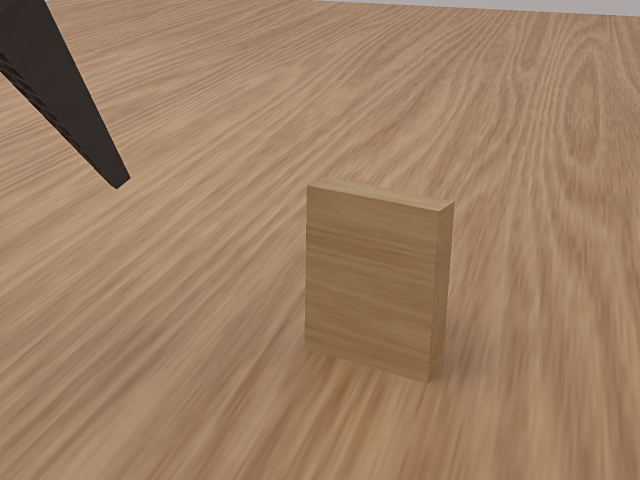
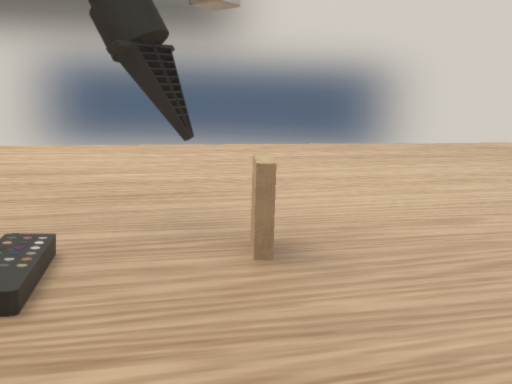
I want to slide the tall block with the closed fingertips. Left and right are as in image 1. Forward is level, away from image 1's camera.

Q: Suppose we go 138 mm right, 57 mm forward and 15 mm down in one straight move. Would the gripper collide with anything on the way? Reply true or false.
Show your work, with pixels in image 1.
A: Path of the gripper's tip: (120, 181) to (430, 181)
Height above the table: 87 mm to 73 mm
After 87 mm, a finger hits the tall block at (320, 179).
Answer: true
